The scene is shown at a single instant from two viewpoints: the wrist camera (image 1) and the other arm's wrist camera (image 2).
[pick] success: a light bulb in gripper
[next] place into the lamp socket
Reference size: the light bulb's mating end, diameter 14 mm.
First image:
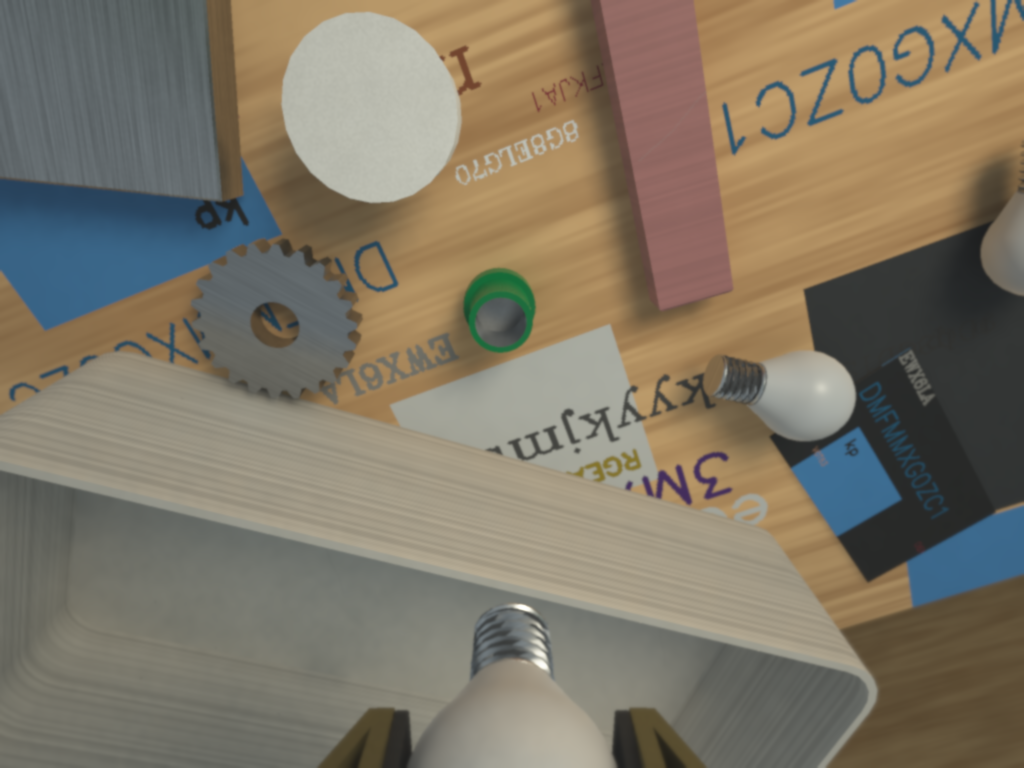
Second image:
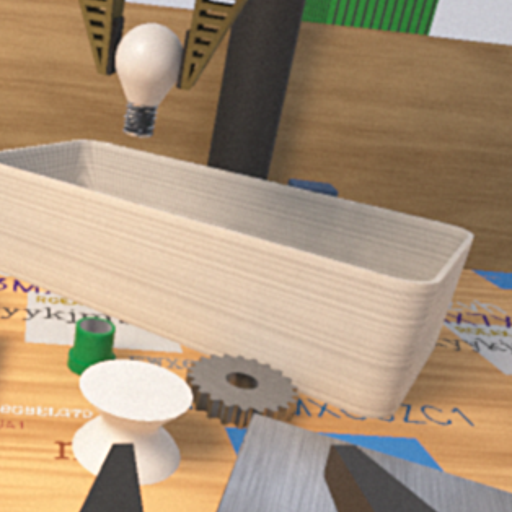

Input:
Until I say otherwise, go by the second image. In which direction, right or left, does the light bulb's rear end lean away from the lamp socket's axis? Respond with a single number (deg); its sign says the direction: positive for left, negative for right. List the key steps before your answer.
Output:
Leading end at (138, 133)
30 mm back along its center line: (149, 63)
If it were straight, that would be at (147, 62)
The difference has a component of 1.8 px right
At about 2.35 px/mm, that's 1.8 / 2.35 = 0.8 mm
Its rear end leans asin(0.8 / 30) = 2° that way, so its leading end points left
Answer: -2
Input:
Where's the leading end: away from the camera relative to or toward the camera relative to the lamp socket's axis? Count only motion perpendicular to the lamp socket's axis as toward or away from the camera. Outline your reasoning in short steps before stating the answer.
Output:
The second image: leading end at (138, 133), lamp socket at (95, 325)
The first image: leading end at (511, 632), lamp socket at (500, 322)
Let g be the gap along the axis, d the offset away from the second image's camera, and s the offset to the right in the second image
s ≈ 7.6 mm
In the second image it looks 87.7 mm out along the axis: 0.9 g + 0.44 d - 0.01 s = 87.7
In the first image it looks 55.4 mm out along the axis: 0.3 g + 0.94 d + 0.13 s = 55.4
Solving: g = 82.0 mm, d = 31.7 mm
Answer: away
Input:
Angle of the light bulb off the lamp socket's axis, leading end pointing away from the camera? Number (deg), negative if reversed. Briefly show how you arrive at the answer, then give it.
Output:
If it were straight, the light bulb would be seen about 81° from end-on
It's seen about 76° from end-on
Its rear end leans 81 - 76 = 5° toward the camera, so its leading end points away from the camera
Answer: 5
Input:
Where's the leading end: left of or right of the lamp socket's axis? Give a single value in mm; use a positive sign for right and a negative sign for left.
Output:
7.6
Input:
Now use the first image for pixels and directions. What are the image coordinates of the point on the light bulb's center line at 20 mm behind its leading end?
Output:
(511, 728)
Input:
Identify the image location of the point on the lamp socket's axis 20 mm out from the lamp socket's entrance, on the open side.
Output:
(503, 346)
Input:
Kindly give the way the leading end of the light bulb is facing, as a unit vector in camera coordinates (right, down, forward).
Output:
[0.00, -0.32, 0.95]
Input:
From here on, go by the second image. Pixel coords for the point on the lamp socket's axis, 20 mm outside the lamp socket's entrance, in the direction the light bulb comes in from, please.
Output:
(100, 285)
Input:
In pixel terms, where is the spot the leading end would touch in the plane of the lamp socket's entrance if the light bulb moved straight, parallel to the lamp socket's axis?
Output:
(115, 300)
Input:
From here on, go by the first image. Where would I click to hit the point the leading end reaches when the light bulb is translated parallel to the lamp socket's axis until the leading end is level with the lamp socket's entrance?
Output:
(499, 423)
